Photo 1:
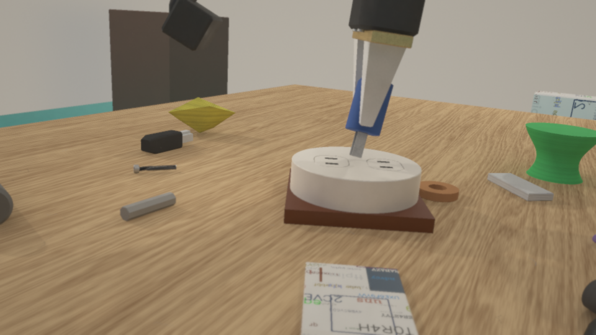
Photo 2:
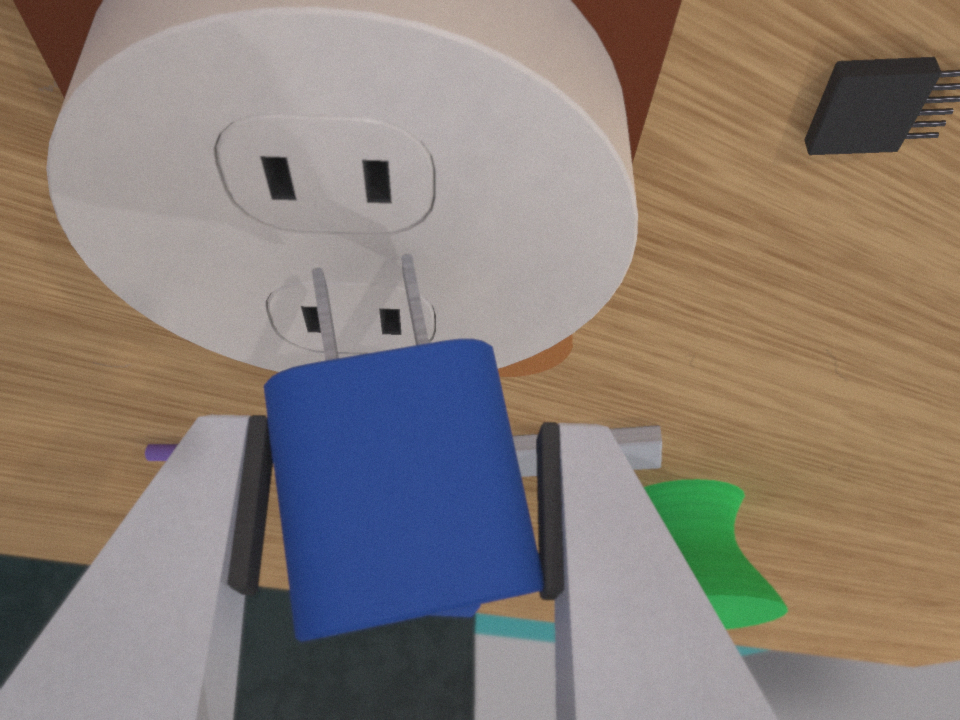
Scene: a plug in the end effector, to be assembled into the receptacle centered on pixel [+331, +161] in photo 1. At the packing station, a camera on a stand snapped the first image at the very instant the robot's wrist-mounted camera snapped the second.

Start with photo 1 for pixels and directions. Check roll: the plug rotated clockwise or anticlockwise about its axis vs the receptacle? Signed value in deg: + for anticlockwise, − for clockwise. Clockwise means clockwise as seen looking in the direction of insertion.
0
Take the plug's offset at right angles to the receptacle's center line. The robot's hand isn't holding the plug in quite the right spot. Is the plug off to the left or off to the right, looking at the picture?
It's off to the right.
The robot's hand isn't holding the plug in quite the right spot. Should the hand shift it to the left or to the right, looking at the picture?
It should shift it to the left.
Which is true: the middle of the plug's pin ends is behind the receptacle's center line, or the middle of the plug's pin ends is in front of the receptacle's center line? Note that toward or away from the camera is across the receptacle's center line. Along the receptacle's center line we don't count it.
Behind
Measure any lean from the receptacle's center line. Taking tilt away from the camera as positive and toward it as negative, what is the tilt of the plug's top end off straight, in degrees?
+13°
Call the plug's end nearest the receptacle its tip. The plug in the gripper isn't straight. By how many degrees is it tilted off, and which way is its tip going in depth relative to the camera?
13°, tip toward the camera
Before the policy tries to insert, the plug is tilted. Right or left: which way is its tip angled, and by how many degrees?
Left, 10 degrees
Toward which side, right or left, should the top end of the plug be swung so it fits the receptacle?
left
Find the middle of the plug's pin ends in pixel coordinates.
(355, 156)
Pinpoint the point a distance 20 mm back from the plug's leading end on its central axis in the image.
(363, 126)
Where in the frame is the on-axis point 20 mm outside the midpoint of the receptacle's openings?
(334, 130)
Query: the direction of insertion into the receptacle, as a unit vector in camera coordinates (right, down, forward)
[-0.06, 0.96, 0.27]
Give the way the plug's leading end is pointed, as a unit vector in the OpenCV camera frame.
[-0.26, 0.96, 0.06]
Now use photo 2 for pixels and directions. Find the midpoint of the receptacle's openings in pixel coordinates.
(328, 180)
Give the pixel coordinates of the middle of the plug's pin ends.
(363, 269)
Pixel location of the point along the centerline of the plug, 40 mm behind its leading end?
(411, 546)
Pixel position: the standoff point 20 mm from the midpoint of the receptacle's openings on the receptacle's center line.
(311, 309)
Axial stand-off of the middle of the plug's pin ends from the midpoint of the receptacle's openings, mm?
3 mm
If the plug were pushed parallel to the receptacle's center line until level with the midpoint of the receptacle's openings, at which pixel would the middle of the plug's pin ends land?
(364, 252)
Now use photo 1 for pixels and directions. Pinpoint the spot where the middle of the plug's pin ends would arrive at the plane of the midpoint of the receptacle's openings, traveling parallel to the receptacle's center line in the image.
(354, 161)
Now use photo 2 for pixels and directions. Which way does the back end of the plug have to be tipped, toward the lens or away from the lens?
Toward the lens
